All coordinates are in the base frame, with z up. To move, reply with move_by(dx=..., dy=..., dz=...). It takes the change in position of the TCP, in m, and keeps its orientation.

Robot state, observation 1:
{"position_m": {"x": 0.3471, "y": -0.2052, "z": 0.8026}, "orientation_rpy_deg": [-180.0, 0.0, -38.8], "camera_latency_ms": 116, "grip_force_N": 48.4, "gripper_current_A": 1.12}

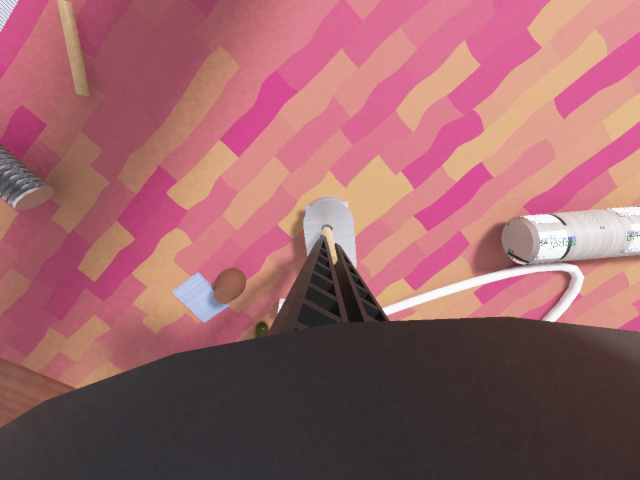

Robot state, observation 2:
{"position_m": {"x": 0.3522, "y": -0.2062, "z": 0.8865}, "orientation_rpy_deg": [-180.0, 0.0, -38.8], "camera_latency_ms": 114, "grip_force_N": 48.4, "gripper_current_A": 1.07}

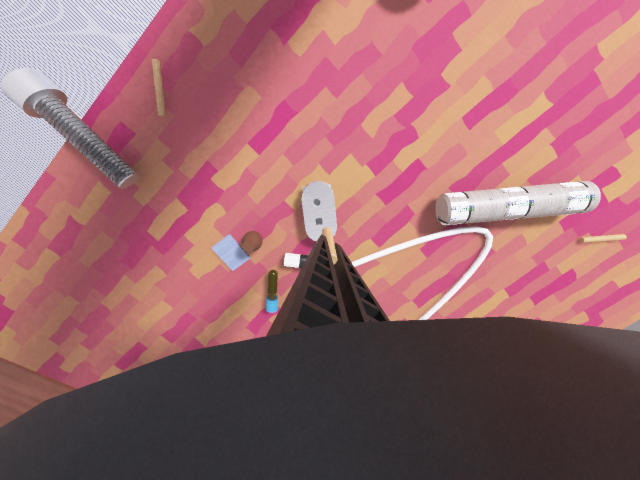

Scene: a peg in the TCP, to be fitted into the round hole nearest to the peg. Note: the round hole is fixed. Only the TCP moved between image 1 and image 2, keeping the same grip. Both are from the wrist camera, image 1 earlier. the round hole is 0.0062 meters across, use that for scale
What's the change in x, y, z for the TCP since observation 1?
{"x": 0.0051, "y": -0.0010, "z": 0.0839}
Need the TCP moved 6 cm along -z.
move_by(dx=0.0000, dy=0.0000, dz=-0.0600)
